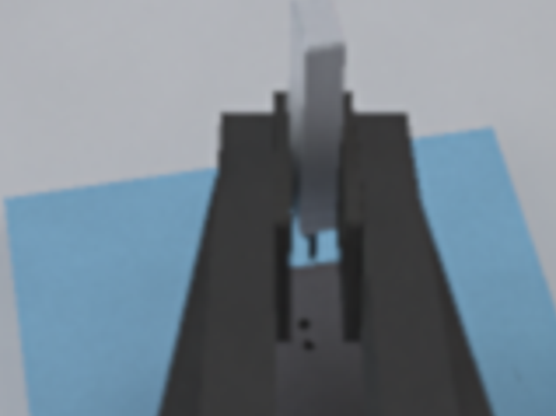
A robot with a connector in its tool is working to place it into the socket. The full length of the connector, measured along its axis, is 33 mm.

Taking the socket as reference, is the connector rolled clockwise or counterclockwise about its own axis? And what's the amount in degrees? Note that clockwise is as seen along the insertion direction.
Hard to tell from this view: probably between 22 deg clockwise and 6 deg counterclockwise. A closer look or another angle would help.
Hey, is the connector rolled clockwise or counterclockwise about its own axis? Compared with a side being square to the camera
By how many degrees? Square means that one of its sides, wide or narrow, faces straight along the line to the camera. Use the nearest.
Can't tell exactly from this view: probably between 6 deg counterclockwise and 34 deg counterclockwise. A closer look or another angle would help.
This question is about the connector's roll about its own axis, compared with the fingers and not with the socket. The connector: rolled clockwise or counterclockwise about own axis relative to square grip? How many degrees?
Unclear from this view: probably between 3 deg clockwise and 26 deg counterclockwise. I'd look again from closer, or from another side.
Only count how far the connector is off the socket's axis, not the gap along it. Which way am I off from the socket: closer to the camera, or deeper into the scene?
Deeper into the scene.
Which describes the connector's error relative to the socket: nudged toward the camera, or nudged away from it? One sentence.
It's nudged away from the camera.
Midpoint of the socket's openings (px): (306, 334)
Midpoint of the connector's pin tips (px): (309, 246)
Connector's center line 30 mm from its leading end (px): (317, 44)
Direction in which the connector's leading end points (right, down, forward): [0.00, 0.63, 0.77]
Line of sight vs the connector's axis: 35 deg
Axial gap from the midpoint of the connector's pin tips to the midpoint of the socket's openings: 11.8 mm
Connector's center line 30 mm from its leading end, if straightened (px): (316, 43)
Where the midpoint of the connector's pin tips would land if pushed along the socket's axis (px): (307, 312)
